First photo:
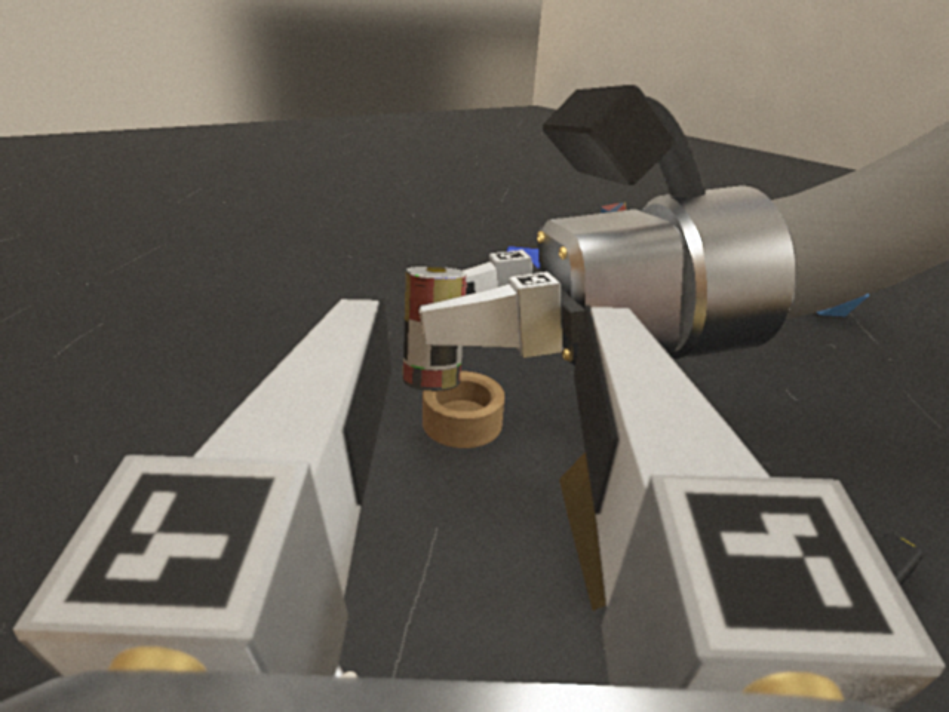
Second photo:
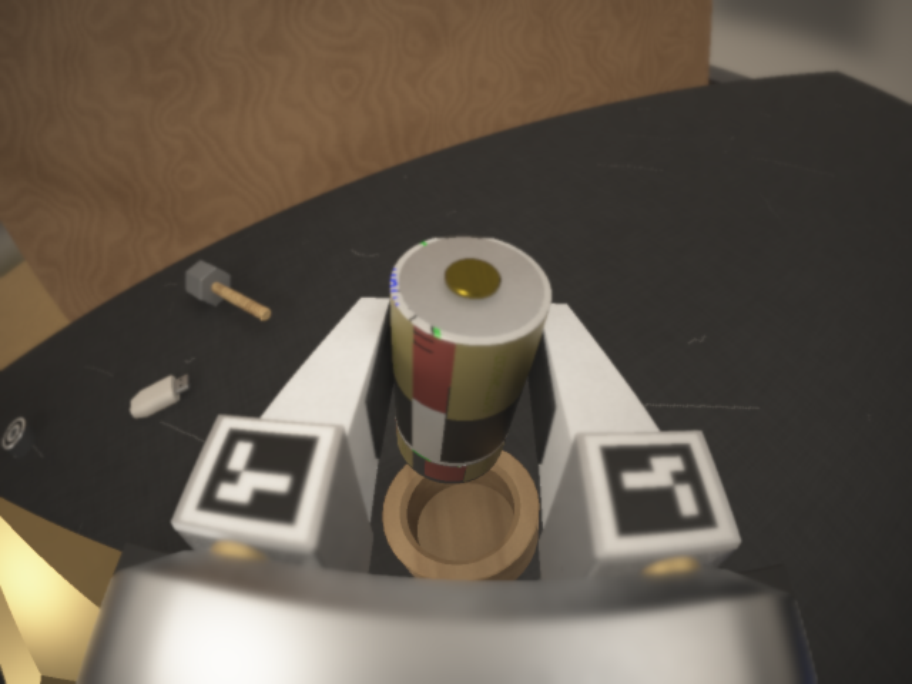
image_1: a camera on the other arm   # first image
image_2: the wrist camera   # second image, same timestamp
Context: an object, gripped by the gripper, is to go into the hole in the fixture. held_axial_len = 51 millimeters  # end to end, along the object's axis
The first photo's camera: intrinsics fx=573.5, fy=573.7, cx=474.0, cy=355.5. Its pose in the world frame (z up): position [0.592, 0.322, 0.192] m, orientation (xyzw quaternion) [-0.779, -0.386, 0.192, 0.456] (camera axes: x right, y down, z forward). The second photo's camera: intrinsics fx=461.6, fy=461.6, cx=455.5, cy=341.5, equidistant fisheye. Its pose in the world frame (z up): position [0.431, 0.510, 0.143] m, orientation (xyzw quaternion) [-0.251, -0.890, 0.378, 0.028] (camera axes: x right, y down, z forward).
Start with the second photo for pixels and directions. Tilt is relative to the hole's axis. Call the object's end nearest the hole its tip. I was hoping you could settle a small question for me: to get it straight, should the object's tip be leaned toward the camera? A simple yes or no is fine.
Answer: Yes
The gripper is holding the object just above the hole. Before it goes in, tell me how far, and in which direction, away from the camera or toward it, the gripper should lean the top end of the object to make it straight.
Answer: 7 degrees, away from the camera
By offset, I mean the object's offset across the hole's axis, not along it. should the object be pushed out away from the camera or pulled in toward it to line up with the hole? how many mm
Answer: pulled in toward the camera, 15.2 mm
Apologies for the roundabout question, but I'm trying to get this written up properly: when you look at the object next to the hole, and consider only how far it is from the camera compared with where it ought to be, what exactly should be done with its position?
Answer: Move it closer to the camera
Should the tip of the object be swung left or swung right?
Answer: It should be swung right.
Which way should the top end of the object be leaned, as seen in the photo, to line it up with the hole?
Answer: Left
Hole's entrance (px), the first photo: [463, 393]
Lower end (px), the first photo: [431, 381]
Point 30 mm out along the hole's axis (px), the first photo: [466, 336]
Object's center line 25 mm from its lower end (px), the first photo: [433, 328]
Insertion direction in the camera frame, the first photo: [-0.05, 0.86, 0.51]
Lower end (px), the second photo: [450, 435]
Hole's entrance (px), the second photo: [459, 507]
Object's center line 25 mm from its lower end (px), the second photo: [459, 374]
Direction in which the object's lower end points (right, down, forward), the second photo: [-0.08, 0.65, 0.76]
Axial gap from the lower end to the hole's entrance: 8.3 mm
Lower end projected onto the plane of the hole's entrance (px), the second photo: [455, 452]
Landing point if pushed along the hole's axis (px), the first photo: [431, 396]
